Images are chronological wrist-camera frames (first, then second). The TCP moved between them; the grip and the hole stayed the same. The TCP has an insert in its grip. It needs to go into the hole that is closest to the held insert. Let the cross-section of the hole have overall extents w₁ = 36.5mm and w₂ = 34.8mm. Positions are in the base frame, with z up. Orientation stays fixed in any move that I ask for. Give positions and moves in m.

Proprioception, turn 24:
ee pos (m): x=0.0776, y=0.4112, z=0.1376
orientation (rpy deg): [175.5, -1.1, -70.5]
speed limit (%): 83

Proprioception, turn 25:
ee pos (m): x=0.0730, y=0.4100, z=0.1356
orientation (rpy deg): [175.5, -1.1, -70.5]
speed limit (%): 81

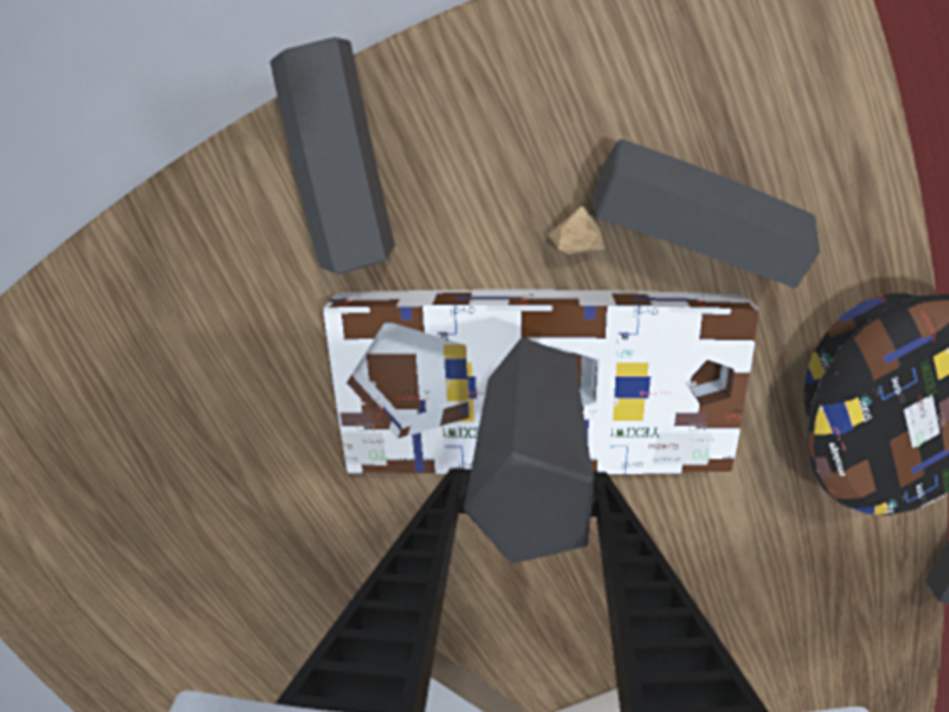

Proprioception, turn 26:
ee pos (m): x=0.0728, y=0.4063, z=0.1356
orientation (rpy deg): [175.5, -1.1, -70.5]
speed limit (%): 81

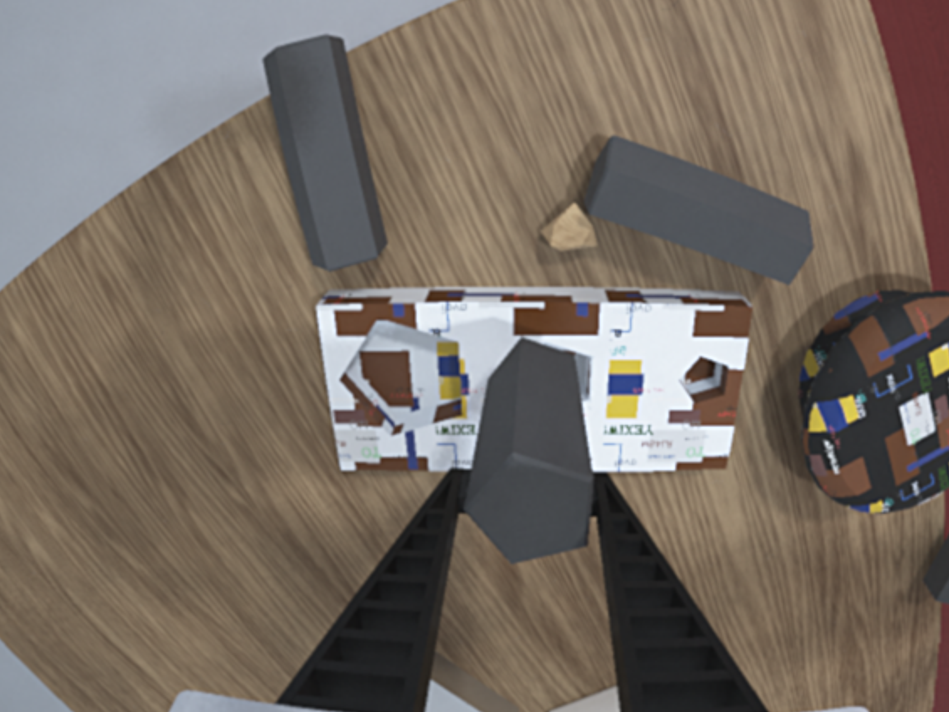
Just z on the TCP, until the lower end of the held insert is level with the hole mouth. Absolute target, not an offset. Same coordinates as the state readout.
x=0.0728, y=0.4063, z=0.0983

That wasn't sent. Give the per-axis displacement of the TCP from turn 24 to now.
x=-0.0048, y=-0.0049, z=-0.0020

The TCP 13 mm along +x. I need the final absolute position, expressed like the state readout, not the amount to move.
x=0.0858, y=0.4063, z=0.1356
